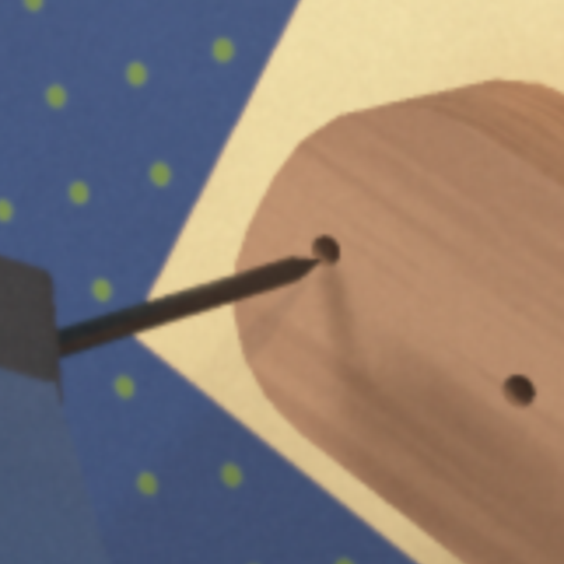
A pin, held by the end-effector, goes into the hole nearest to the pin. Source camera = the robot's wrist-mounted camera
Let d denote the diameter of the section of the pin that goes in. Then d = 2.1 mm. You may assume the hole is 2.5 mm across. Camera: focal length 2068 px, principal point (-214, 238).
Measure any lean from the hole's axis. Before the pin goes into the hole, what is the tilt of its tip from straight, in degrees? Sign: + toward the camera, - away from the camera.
+8°
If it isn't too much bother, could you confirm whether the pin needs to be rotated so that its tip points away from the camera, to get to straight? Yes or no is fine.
Yes
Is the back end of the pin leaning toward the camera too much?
No
